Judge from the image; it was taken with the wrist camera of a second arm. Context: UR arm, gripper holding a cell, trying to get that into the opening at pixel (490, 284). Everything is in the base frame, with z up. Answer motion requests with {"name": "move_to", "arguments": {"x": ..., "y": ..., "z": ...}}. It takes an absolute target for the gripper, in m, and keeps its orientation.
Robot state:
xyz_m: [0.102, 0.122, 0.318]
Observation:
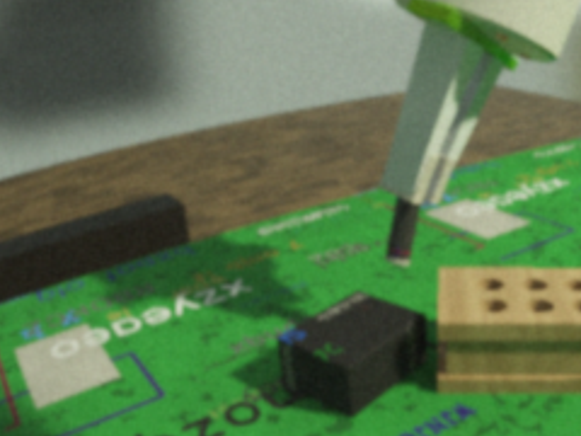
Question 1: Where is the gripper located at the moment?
[0.102, 0.122, 0.318]

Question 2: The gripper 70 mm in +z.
{"name": "move_to", "arguments": {"x": 0.102, "y": 0.122, "z": 0.388}}
